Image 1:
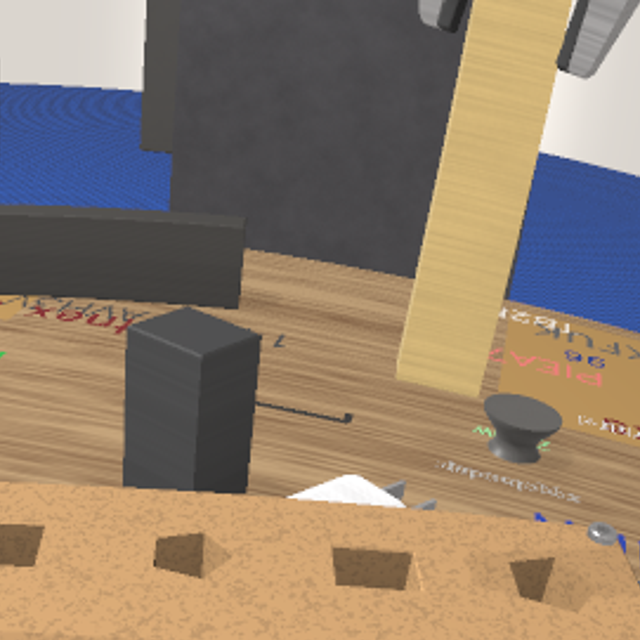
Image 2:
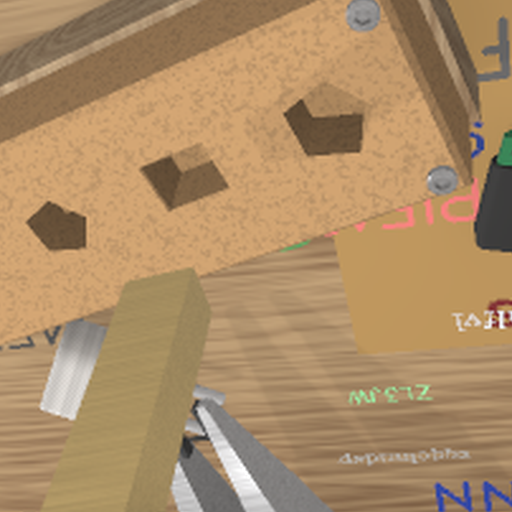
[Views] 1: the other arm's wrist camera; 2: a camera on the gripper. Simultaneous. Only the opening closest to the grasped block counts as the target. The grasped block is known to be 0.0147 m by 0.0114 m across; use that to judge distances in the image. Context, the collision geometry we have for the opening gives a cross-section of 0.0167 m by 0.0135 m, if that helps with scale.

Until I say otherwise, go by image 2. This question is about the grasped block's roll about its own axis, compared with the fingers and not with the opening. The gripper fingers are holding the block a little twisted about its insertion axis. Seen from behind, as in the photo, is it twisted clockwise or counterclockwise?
Counterclockwise

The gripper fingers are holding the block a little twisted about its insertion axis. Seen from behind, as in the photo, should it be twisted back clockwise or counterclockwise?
Clockwise

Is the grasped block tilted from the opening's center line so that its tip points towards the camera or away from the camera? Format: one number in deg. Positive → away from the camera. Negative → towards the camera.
7

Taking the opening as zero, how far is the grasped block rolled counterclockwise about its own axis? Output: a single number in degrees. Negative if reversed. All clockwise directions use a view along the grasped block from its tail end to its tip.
-9

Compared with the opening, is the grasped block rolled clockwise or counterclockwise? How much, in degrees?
9° clockwise

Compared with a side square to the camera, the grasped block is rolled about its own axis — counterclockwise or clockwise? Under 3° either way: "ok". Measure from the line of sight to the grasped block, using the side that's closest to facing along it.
Counterclockwise

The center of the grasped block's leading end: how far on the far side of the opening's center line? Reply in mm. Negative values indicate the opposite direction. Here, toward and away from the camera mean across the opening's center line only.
-2.6

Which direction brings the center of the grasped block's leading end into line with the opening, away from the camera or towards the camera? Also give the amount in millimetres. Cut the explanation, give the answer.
2.6 mm away
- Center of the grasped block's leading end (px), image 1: x=436, y=379
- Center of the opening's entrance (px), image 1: x=376, y=567
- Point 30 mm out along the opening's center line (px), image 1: x=401, y=436
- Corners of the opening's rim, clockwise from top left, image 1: x=333, y=545, x=413, y=551, x=421, y=590, x=338, y=584
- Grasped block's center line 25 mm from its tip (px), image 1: x=467, y=247
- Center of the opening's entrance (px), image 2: x=185, y=178
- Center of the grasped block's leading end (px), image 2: x=169, y=296
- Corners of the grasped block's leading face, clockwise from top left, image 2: x=125, y=280, x=193, y=265, x=212, y=311, x=146, y=325
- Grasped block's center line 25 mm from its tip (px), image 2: x=146, y=374
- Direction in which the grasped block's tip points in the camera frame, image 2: [0.11, -0.60, 0.79]
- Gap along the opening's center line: 42.4 mm
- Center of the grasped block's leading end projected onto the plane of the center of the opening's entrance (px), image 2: x=201, y=174
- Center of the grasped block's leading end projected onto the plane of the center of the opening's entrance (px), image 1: x=397, y=570
